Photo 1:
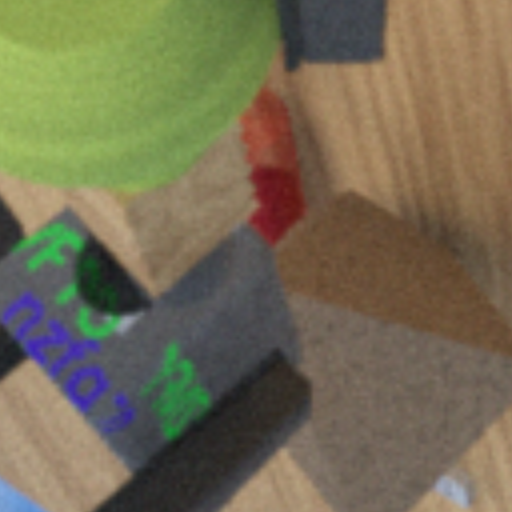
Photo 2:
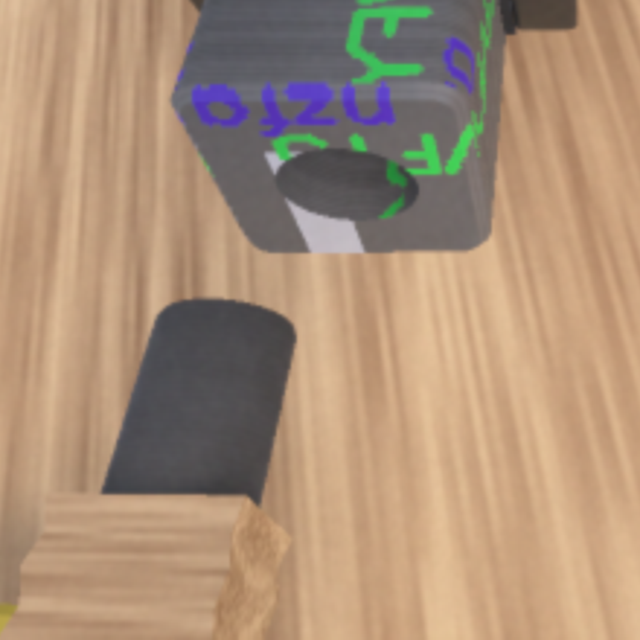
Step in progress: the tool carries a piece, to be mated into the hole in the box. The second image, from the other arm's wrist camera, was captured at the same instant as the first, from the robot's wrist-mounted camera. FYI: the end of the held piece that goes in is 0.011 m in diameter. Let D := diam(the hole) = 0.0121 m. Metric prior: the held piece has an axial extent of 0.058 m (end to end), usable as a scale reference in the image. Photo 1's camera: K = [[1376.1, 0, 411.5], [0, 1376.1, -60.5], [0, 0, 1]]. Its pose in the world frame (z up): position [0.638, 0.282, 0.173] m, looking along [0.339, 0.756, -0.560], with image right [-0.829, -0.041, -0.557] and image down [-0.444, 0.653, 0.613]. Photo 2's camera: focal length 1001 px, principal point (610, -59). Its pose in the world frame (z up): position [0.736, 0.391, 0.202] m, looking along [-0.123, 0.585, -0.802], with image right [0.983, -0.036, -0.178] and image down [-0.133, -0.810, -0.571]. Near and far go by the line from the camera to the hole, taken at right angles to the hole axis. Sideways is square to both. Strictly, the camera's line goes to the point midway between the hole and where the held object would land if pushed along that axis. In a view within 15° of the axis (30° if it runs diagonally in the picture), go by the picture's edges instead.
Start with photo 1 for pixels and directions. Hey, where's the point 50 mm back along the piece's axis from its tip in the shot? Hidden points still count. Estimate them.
(96, 7)
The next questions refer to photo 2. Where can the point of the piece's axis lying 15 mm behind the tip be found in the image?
(172, 536)
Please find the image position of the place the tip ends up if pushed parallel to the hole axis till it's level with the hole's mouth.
(257, 207)
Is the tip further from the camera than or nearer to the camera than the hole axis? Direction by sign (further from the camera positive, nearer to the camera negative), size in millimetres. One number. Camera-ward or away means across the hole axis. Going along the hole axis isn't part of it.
6.0
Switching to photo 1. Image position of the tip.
(182, 259)
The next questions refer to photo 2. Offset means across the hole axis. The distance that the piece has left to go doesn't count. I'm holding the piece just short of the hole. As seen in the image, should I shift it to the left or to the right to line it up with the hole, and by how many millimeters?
To the right, 7.0 mm
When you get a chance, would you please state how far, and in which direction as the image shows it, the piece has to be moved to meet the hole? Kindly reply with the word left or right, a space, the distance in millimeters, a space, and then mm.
right 7.0 mm
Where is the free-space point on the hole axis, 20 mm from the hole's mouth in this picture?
(300, 436)
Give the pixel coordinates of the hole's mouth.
(347, 186)
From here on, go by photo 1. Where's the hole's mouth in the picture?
(126, 265)
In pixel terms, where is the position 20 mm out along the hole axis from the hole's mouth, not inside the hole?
(85, 191)
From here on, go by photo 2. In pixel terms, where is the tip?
(228, 323)
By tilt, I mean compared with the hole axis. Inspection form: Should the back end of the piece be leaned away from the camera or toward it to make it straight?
The back end should be leaned 2° toward the camera.
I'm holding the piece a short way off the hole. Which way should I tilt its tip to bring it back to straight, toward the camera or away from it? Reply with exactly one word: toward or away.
away
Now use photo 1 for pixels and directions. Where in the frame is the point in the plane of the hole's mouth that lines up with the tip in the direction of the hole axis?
(198, 293)
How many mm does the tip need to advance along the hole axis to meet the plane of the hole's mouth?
10.3 mm
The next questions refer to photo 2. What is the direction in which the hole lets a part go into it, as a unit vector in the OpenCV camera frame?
[-0.01, -0.73, 0.69]
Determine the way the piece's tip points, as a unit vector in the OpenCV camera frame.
[0.01, -0.75, 0.66]
